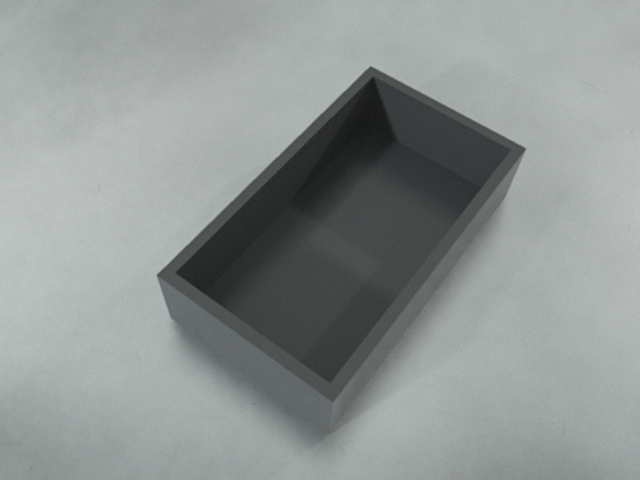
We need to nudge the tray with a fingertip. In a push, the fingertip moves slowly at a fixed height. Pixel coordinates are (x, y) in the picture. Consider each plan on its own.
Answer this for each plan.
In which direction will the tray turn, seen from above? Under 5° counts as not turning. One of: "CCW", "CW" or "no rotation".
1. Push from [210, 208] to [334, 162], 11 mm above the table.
CW
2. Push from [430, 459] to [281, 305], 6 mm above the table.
CW
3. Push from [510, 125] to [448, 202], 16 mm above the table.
CW
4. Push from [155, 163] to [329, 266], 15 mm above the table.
CCW
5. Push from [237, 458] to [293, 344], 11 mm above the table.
no rotation
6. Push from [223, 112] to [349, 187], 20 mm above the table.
CW
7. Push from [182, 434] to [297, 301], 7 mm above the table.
no rotation
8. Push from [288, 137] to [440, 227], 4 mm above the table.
CW
